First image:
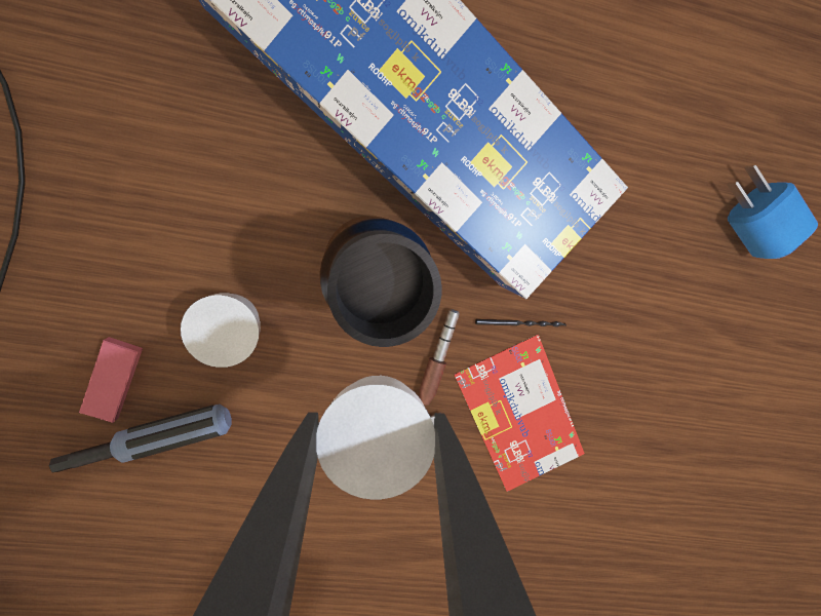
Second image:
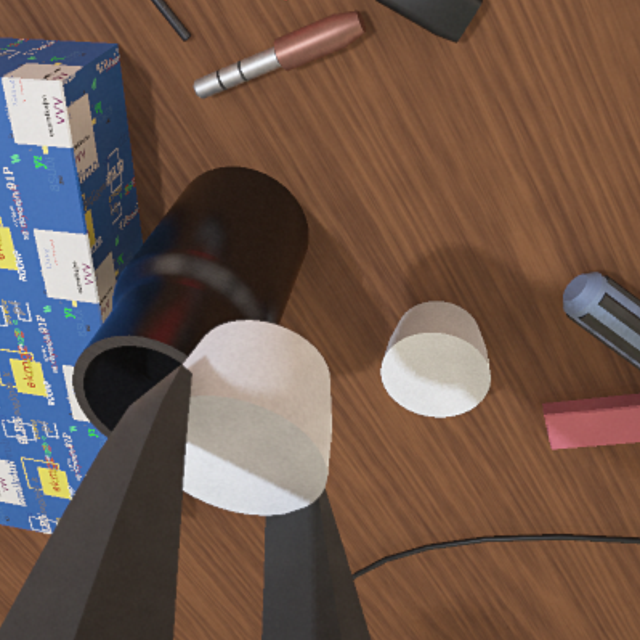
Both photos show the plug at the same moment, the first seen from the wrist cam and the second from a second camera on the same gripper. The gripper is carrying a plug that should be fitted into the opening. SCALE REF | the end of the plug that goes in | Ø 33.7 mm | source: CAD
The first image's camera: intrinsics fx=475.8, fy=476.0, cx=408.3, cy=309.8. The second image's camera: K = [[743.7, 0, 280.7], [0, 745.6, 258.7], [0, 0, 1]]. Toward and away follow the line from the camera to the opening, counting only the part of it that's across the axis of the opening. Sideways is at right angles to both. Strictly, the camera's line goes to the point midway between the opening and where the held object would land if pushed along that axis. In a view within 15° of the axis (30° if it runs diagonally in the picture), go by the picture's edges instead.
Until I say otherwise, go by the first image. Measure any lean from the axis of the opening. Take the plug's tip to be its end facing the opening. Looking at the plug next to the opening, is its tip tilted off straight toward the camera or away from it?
Its tip is tilted off away from the camera.
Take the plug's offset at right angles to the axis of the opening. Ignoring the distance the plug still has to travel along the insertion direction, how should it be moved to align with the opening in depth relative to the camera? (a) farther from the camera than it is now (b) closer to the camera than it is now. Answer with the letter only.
b
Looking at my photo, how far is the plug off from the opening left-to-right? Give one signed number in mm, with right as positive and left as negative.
-13.8 mm
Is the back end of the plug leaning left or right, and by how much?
Left, 4.2°
